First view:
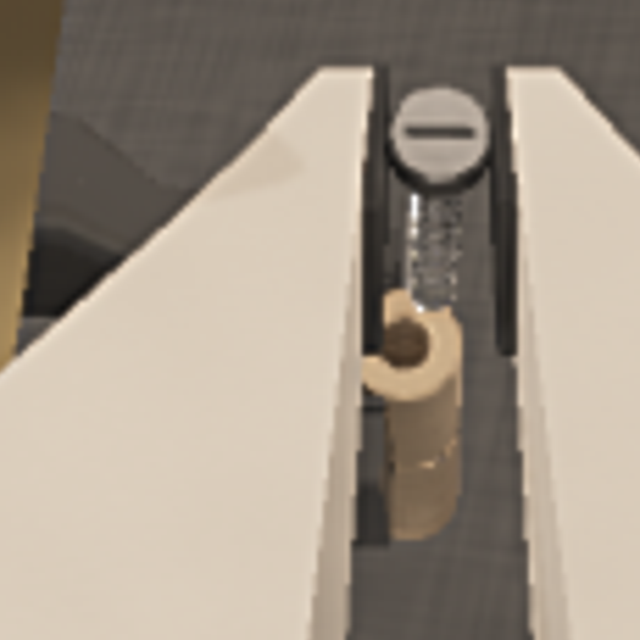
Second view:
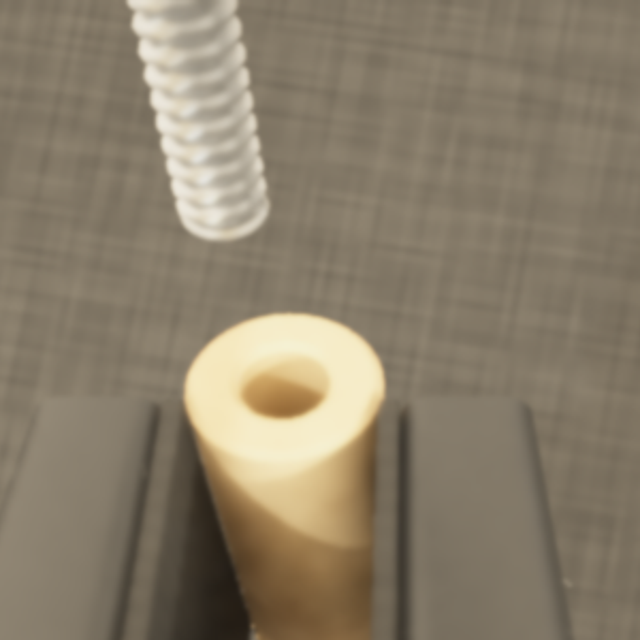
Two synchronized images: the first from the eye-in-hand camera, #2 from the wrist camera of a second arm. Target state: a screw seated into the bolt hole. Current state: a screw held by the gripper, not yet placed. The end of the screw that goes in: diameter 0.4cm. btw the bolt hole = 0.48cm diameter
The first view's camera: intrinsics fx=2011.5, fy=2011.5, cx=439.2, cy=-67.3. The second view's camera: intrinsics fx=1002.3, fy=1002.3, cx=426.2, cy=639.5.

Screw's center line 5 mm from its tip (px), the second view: (204, 109)
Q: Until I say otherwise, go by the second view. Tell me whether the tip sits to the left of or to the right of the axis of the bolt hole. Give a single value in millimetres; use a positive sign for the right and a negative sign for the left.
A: -1
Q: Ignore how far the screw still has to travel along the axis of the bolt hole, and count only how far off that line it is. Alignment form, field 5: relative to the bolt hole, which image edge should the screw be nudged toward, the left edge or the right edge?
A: Right edge
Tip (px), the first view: (431, 291)
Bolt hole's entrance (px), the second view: (283, 379)
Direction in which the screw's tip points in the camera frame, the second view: [0.00, 0.52, 0.86]
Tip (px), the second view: (225, 215)
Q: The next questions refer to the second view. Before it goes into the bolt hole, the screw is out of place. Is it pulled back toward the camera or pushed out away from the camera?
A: Pushed out
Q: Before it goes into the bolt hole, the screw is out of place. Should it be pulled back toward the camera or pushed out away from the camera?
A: Pulled back
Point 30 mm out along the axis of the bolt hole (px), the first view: (399, 210)
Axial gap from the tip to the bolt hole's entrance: 8 mm
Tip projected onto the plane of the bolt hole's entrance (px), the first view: (431, 323)
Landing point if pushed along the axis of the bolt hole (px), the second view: (252, 347)
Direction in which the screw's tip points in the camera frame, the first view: [-0.02, 0.51, 0.86]
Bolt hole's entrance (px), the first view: (405, 342)
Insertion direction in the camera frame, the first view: [0.00, 0.51, 0.86]
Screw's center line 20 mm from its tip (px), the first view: (436, 199)
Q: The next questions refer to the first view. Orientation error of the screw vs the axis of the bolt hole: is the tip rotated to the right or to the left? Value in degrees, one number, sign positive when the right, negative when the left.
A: -1
